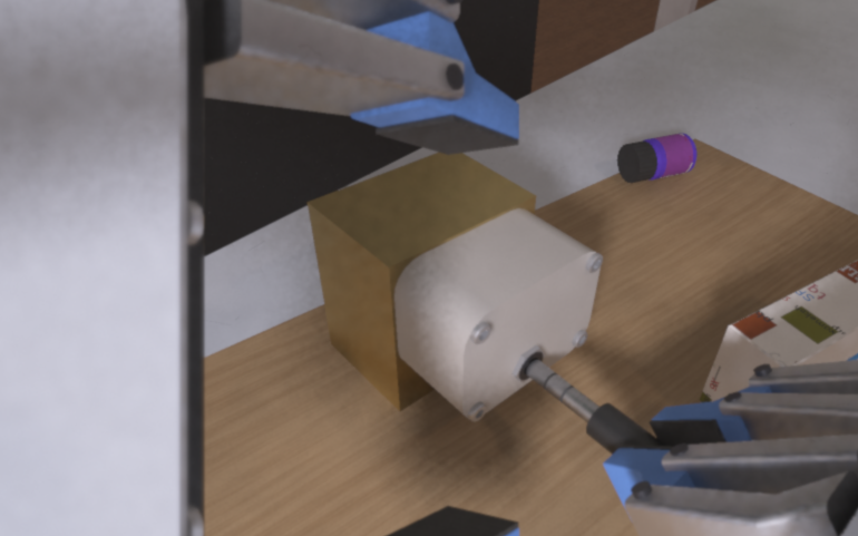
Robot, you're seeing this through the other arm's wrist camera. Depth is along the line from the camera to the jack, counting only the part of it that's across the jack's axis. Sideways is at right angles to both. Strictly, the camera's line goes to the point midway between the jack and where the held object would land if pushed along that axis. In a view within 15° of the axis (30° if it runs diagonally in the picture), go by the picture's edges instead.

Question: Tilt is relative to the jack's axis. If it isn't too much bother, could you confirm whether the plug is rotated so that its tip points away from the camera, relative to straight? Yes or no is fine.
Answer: Yes
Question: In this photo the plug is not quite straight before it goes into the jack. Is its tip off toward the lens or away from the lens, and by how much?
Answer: Away from the lens, 7°
